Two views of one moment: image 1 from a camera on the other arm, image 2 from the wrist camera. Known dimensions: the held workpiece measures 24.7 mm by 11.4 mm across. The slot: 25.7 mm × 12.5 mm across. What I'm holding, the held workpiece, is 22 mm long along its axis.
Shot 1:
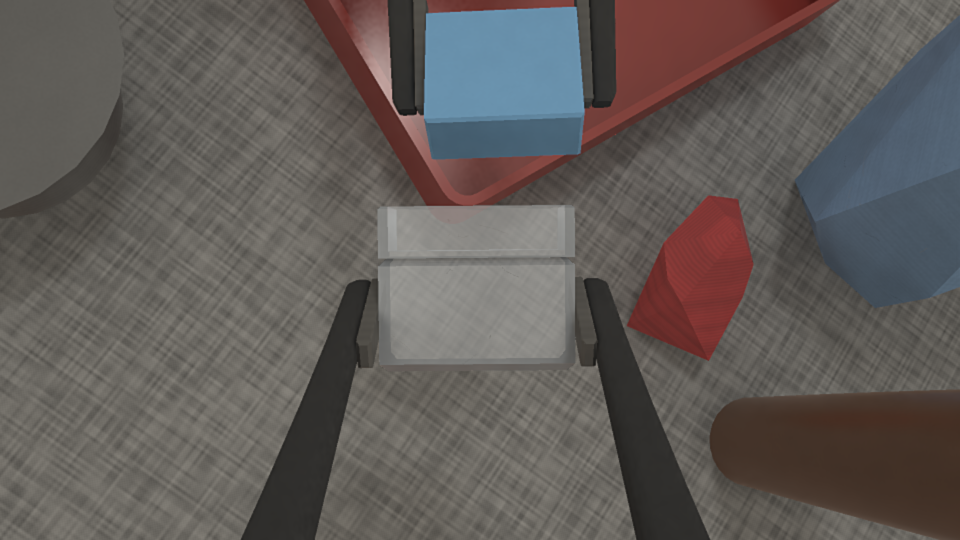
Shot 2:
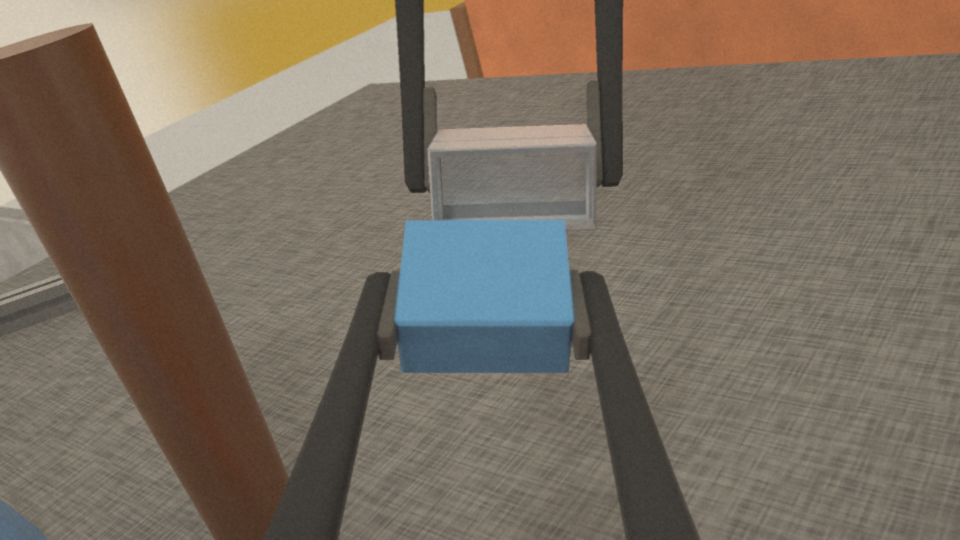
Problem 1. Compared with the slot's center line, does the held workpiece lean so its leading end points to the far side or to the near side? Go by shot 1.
Near side

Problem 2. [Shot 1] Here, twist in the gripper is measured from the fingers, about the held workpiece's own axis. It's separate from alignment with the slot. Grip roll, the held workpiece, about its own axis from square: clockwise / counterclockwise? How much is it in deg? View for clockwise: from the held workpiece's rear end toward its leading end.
0°

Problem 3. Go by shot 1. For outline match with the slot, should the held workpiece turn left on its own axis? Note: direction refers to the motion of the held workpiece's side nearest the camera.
No

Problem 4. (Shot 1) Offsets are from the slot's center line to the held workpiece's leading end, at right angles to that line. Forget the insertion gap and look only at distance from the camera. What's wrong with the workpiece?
Too far from the camera.
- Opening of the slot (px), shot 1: (476, 207)
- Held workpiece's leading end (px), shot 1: (504, 139)
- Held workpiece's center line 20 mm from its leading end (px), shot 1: (502, 40)
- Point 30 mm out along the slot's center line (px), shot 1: (474, 8)
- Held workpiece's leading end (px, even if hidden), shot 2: (485, 244)
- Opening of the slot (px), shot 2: (512, 190)
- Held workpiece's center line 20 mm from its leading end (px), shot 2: (484, 340)
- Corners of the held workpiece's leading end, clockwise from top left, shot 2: (409, 220), (561, 220), (557, 267), (413, 267)
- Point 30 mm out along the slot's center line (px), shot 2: (512, 238)
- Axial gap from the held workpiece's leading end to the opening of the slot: 11 mm
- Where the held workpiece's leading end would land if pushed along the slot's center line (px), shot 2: (487, 226)
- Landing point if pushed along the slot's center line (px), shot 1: (505, 208)
